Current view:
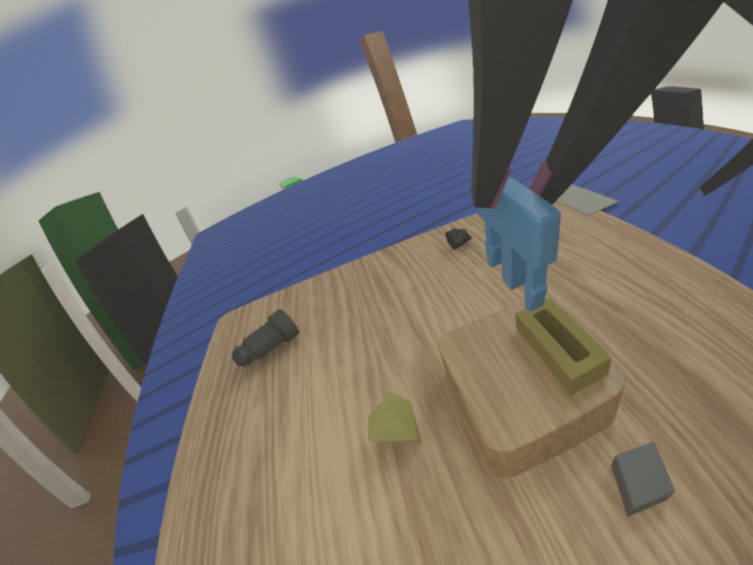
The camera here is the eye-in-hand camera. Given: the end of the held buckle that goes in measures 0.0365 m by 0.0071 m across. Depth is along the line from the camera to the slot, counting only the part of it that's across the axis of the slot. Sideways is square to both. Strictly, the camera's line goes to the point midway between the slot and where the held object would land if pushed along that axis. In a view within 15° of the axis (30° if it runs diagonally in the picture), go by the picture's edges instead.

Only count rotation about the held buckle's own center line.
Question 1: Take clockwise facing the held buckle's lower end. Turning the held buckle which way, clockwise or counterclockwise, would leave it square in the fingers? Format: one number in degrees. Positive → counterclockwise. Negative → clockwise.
15
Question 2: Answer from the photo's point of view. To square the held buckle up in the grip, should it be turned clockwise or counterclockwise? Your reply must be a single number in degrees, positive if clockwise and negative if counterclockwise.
15
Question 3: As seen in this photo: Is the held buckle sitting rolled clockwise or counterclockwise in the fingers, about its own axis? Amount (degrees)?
15° counterclockwise
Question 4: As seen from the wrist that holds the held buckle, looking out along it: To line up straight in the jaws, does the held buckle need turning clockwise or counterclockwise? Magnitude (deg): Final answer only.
15° clockwise
